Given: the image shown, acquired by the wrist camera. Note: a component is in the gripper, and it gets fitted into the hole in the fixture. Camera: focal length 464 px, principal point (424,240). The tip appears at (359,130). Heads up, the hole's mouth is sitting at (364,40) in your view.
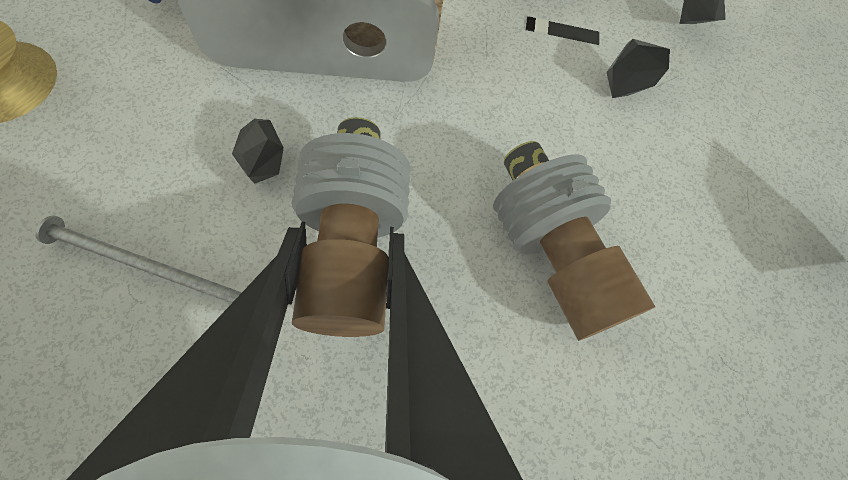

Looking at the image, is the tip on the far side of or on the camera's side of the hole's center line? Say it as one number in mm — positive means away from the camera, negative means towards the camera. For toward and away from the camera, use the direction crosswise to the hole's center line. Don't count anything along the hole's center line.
-3.2
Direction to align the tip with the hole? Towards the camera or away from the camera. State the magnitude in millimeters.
Away, 3.2 mm
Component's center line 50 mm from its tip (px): (343,277)
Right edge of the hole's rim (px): (385,44)
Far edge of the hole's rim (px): (362,56)
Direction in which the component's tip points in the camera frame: [0.03, -0.91, 0.41]
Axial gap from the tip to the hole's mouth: 42.1 mm
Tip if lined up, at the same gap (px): (355,135)
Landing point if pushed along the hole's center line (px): (368,34)
